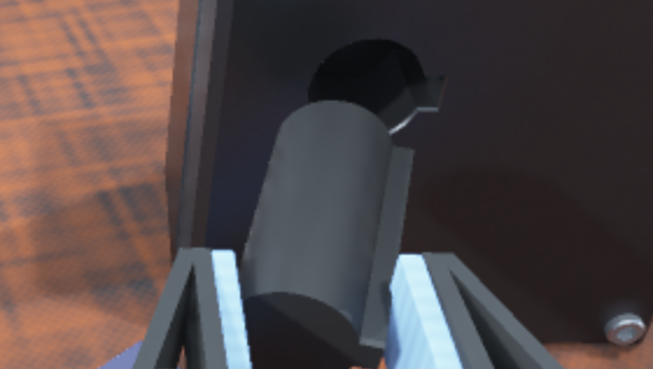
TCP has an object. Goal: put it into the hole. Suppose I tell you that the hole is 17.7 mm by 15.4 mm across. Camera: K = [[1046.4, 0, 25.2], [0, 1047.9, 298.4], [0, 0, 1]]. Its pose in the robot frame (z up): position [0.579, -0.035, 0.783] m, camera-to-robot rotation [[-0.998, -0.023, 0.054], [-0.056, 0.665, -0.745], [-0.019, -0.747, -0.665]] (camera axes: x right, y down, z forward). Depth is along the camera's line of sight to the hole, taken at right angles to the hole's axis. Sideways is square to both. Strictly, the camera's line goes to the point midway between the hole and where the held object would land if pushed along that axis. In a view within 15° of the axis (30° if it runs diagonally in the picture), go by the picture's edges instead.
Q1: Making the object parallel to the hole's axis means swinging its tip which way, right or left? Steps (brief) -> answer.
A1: Tip at (333, 147)
30 mm back along its center line: (295, 316)
If it were straight, that would be at (379, 306)
The difference has a component of 84.0 px left
At about 9.71 px/mm, that's 84.0 / 9.71 = 8.7 mm
Its back end leans asin(8.7 / 30) = 17° that way, so its tip points right
=> left

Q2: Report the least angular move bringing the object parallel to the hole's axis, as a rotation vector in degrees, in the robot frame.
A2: [6, 0, 16]

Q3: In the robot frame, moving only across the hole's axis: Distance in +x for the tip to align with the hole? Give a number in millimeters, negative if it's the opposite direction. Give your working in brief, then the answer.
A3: Move right ≈ 6.0 mm, along [-0.91, 0.00, 0.42]
Move away from the camera ≈ 2.3 mm, along [-0.42, 0.00, -0.91]
x: 6.0 × -0.91 + 2.3 × -0.42 = -6.4 mm
=> -6.4

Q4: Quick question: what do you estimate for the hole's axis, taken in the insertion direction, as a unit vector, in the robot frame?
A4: [0.00, -1.00, 0.00]

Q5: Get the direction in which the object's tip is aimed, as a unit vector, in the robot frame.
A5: [-0.27, -0.96, 0.10]

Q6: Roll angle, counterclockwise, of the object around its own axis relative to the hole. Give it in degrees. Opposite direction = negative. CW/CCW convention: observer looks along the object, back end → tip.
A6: 0
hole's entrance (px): (366, 92)
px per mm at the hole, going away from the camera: 6.2
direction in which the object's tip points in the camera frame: [0.32, -0.70, 0.63]
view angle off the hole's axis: 33°
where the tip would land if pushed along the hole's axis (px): (317, 94)
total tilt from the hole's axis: 17°
